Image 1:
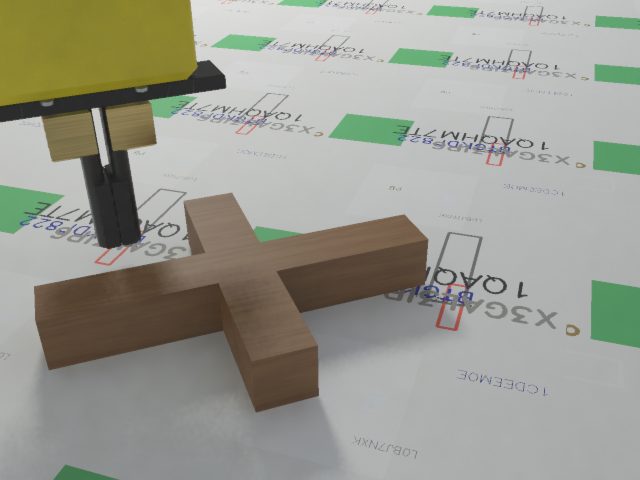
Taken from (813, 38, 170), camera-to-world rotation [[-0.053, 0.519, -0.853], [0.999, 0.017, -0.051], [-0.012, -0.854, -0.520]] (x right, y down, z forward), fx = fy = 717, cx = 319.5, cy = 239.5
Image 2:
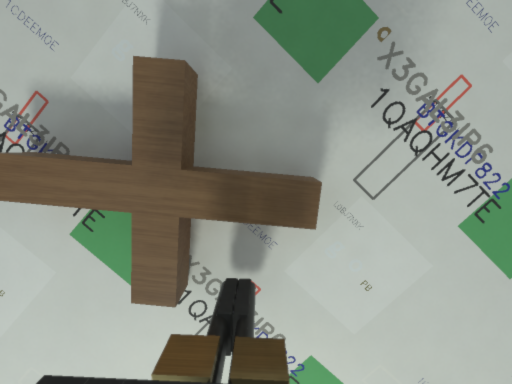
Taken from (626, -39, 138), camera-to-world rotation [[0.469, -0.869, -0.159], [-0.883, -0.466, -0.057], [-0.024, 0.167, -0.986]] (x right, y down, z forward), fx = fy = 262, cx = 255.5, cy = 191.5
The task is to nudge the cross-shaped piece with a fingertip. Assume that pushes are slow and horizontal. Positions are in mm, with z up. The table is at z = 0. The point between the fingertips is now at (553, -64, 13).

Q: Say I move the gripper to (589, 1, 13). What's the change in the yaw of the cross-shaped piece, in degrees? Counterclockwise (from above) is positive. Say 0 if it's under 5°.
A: 0

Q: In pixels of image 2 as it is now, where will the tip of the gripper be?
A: (154, 177)

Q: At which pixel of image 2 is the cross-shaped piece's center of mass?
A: (164, 188)
